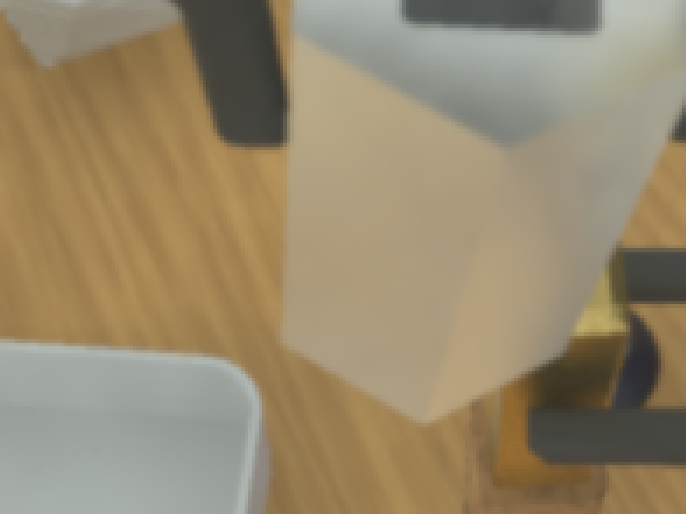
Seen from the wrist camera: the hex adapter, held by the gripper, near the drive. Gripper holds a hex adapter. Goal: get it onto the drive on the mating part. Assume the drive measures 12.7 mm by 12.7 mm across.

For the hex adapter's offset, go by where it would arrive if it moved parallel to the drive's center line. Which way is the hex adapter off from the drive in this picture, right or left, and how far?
Left, 13 mm

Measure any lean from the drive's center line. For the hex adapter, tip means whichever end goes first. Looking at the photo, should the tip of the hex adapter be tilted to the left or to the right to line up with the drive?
To the right.

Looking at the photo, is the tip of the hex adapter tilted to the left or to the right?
To the left.

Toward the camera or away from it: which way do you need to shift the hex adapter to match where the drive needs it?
Away

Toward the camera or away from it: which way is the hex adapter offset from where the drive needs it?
Toward

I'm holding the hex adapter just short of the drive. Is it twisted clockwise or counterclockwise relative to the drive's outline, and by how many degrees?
Clockwise, 3 degrees.

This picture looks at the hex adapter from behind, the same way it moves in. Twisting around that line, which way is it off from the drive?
Clockwise.

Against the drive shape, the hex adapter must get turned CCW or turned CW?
CCW
